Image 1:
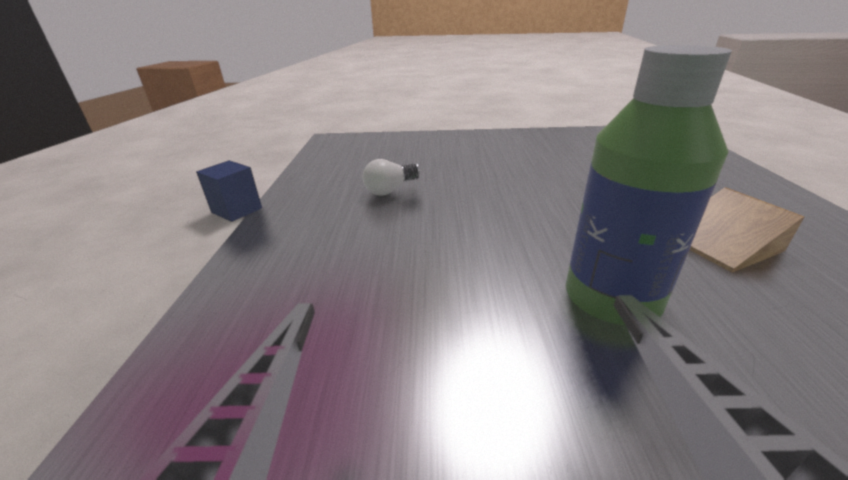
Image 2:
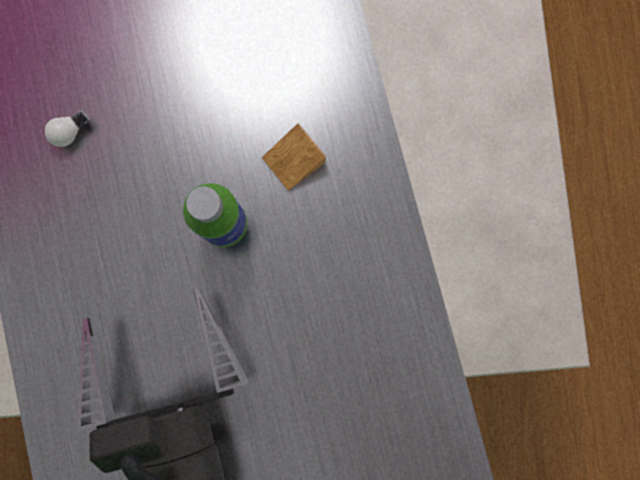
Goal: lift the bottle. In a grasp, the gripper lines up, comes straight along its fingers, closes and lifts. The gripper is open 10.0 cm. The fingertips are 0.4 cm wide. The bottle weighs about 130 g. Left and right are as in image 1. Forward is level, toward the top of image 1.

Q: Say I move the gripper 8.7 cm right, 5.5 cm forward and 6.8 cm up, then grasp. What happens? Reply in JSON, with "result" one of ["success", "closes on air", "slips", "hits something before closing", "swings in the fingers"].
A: {"result": "slips"}
